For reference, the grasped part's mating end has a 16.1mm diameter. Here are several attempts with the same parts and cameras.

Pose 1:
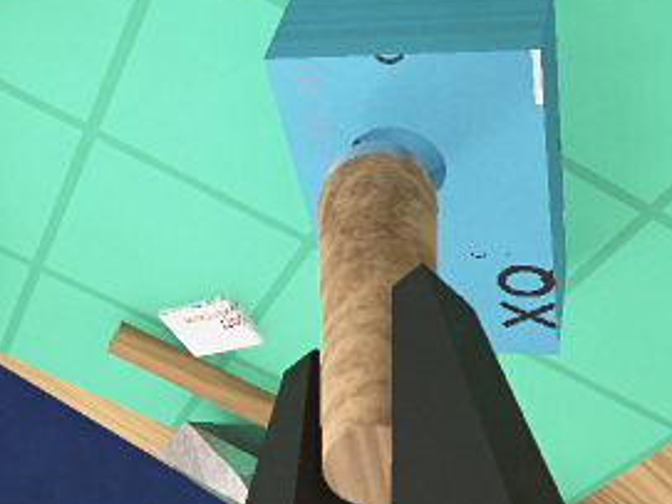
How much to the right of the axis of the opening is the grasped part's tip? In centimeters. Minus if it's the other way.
-0.22

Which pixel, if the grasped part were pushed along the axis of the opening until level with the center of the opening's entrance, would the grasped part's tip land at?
[385, 156]

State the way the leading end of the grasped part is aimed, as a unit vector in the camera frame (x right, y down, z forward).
[0.00, -0.59, 0.81]

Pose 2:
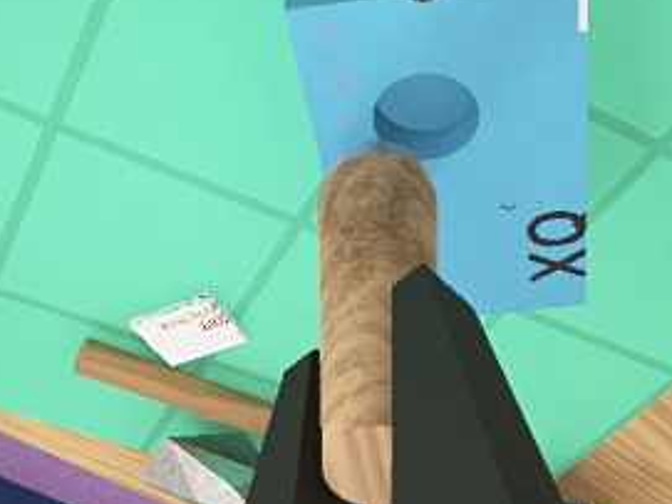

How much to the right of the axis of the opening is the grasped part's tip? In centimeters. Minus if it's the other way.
-0.77

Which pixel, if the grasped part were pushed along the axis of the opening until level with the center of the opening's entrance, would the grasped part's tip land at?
[377, 169]

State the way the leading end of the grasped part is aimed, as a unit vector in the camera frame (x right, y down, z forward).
[0.00, -0.59, 0.81]

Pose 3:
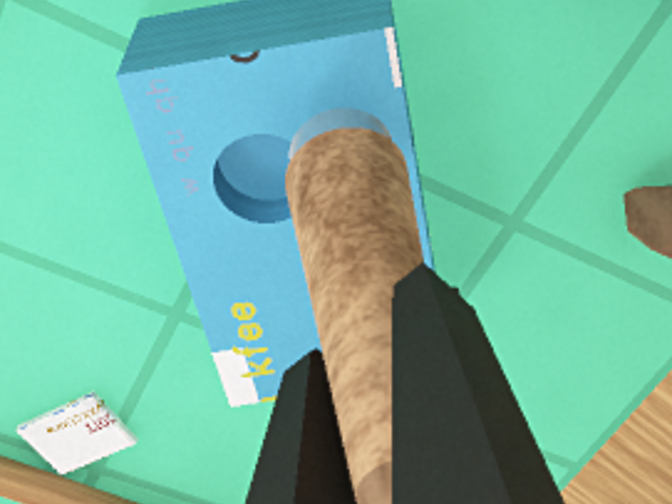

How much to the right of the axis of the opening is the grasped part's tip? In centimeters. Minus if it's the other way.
1.18

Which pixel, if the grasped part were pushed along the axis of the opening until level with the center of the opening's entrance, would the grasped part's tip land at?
[340, 138]

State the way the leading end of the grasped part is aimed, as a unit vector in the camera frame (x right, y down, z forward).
[-0.14, -0.71, 0.69]

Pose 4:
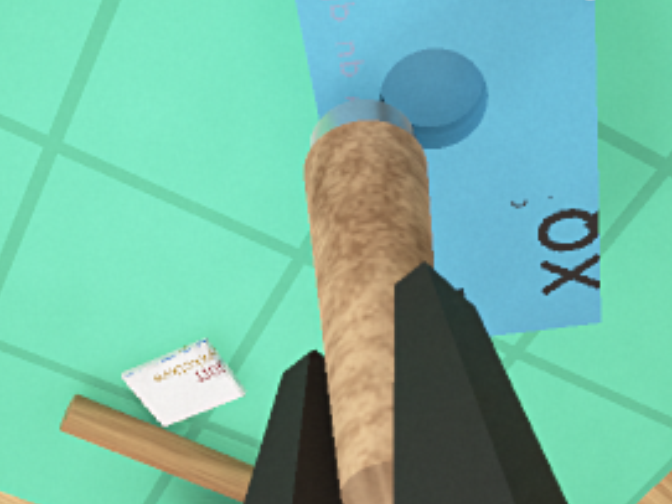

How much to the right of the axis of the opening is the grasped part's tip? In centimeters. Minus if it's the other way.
-1.11

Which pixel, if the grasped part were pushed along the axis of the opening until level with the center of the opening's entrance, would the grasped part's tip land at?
[362, 136]

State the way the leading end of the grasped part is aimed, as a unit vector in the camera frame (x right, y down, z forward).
[-0.07, -0.73, 0.68]

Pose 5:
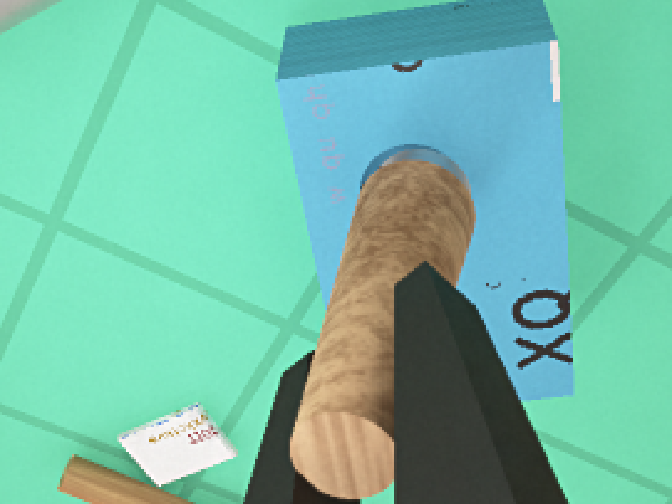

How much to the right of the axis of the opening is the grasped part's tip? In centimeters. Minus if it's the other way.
0.17

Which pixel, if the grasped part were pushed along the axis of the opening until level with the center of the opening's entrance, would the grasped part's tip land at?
[421, 189]

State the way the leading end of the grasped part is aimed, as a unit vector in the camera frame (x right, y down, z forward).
[0.17, -0.55, 0.82]

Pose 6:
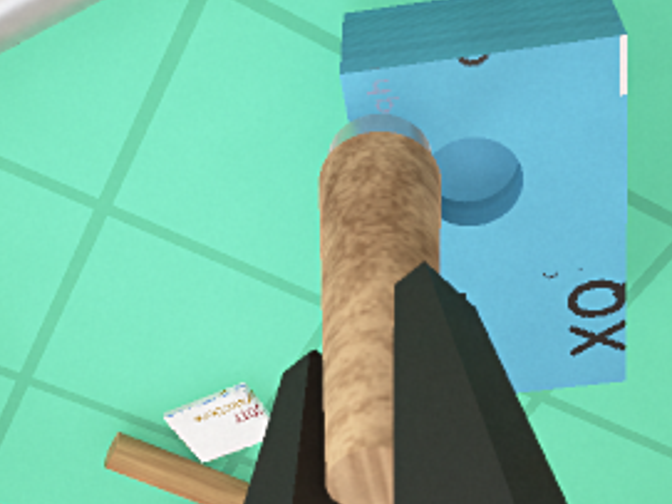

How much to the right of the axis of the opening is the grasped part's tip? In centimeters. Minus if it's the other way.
-1.41

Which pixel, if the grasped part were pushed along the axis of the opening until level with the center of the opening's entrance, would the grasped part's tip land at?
[380, 154]

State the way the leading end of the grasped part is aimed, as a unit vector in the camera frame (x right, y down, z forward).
[0.00, -0.68, 0.73]

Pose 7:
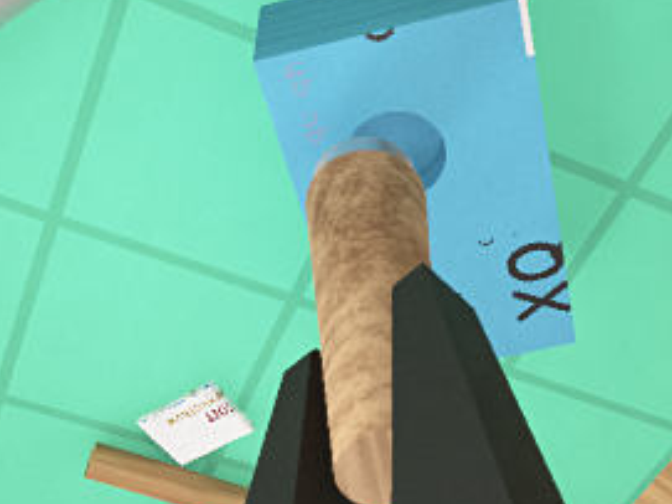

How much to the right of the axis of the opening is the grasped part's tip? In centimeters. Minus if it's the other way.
-0.54

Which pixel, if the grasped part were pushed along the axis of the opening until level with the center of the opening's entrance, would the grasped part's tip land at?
[362, 159]

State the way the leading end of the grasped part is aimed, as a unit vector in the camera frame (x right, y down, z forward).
[-0.05, -0.61, 0.79]
